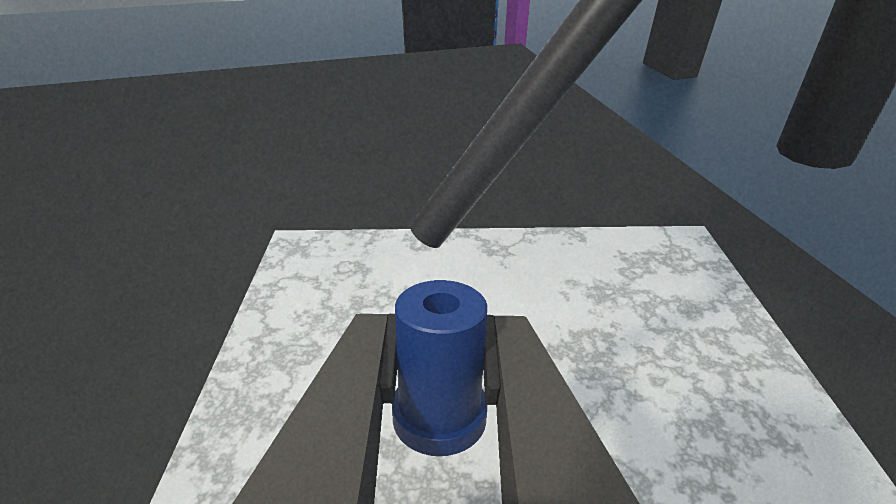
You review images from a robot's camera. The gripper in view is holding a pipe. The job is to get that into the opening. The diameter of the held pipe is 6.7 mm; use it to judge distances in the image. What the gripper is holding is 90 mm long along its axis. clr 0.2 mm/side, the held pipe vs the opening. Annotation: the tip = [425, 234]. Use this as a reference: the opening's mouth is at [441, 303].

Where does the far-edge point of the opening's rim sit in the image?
[441, 292]
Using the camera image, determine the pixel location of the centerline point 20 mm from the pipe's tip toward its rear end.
[494, 147]
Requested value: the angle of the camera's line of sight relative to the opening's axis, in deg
56
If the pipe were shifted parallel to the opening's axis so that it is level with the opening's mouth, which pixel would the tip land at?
[426, 298]
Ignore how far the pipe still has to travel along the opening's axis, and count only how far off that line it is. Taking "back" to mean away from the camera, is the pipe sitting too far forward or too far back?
too far back
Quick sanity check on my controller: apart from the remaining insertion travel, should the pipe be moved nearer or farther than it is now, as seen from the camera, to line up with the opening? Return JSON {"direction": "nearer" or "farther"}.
{"direction": "nearer"}
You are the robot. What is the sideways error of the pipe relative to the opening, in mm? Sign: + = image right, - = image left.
-2.9 mm
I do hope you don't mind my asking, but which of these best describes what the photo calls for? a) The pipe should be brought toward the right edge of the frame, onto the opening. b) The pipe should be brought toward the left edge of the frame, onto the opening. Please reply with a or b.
a
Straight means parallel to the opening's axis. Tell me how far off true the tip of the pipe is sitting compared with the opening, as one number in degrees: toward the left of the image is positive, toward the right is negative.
33°
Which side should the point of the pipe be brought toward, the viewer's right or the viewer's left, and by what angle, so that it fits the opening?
The viewer's right, 33°
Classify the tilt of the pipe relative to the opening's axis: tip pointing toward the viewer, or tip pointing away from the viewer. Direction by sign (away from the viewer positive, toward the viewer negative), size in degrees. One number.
+8
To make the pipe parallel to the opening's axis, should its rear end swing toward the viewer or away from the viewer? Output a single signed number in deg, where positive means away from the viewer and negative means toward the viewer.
+8
